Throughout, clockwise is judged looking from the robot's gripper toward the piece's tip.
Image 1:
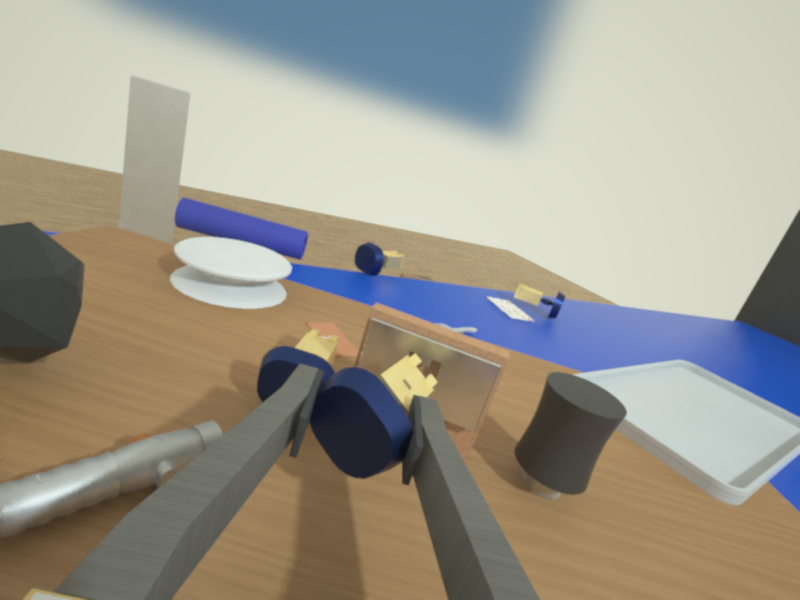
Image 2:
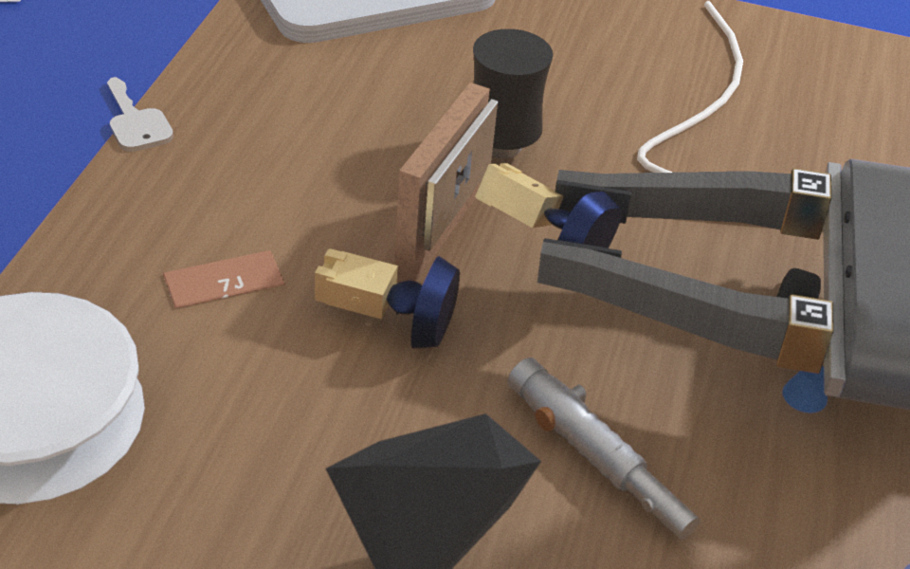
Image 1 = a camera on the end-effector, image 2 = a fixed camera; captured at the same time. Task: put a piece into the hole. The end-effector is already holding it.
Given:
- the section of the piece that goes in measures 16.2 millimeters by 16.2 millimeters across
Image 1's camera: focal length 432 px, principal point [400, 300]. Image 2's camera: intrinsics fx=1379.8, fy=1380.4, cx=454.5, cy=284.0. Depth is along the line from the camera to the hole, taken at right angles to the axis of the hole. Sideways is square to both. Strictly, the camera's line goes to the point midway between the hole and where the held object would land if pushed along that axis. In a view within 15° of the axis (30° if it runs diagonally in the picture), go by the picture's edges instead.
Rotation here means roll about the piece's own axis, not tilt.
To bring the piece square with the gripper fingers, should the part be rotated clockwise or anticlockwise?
Anticlockwise
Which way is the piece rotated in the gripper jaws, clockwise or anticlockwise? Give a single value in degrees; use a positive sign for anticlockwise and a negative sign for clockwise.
-29
